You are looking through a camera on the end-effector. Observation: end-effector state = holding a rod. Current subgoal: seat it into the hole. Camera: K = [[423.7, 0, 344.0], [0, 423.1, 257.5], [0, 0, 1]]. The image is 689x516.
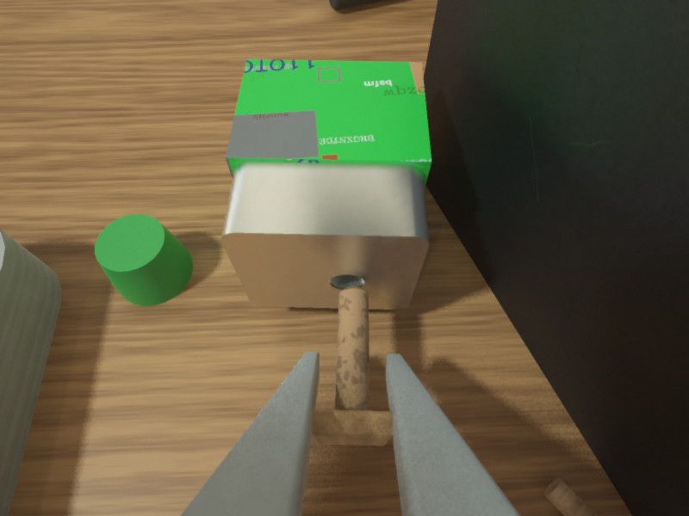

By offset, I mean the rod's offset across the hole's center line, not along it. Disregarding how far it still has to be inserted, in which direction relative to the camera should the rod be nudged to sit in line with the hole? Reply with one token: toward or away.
toward

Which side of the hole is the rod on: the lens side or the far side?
the far side

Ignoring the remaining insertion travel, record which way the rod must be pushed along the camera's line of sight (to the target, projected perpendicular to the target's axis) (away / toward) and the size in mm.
Toward, 2 mm

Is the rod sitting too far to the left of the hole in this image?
No
